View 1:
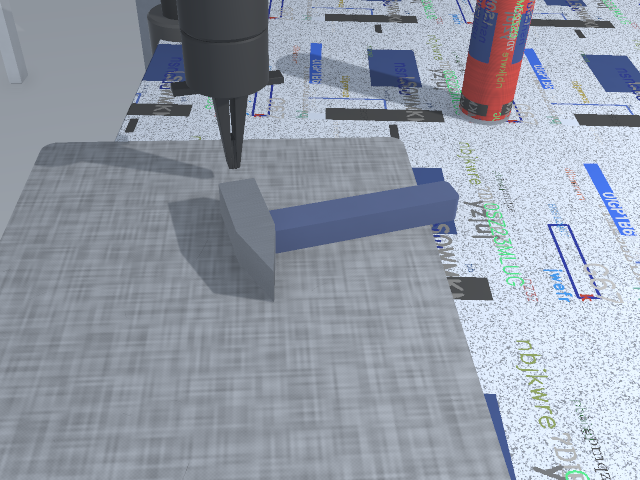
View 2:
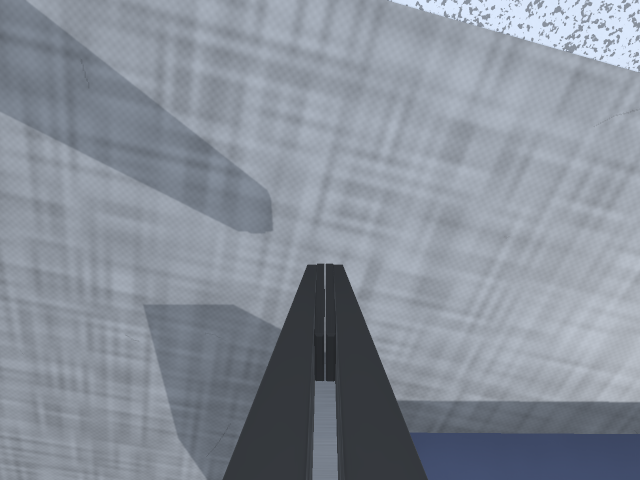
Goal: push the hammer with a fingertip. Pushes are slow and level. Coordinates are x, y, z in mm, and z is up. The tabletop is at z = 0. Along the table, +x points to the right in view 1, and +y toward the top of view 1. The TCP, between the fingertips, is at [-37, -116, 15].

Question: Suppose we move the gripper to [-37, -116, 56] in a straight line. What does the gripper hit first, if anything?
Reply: Nothing
